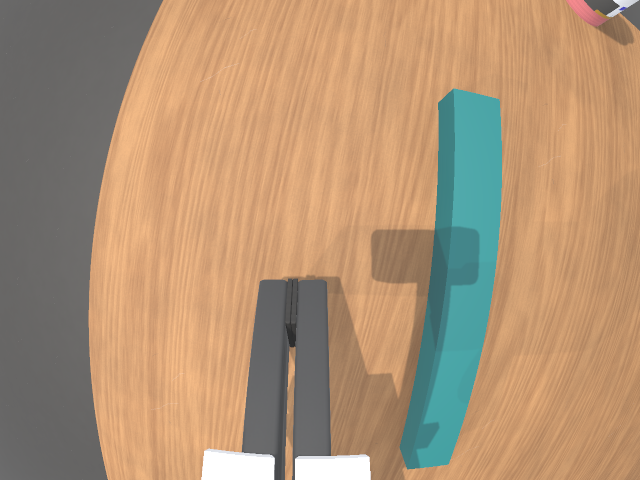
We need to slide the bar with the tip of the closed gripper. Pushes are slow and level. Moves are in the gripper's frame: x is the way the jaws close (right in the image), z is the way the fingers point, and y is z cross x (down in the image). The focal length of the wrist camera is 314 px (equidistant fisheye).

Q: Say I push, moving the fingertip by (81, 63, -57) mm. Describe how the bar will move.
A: It slides, and turns counterclockwise by about 15° (seen from above).
